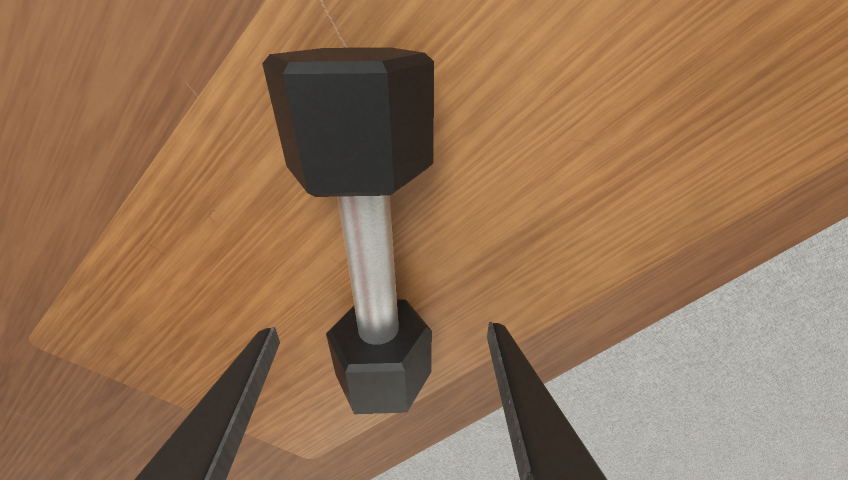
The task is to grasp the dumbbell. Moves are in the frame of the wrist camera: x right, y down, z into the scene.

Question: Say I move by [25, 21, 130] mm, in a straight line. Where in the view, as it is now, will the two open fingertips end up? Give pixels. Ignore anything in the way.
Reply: [396, 313] and [490, 310]

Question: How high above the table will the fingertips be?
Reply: 4 mm

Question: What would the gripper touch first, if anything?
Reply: The dumbbell

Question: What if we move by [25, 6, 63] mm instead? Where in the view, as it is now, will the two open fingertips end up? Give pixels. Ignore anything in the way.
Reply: [384, 311] and [515, 308]

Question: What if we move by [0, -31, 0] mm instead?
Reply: [277, 231] and [487, 228]

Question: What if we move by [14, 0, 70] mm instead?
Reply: [364, 296] and [490, 294]

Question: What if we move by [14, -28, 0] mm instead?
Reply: [325, 243] and [534, 239]
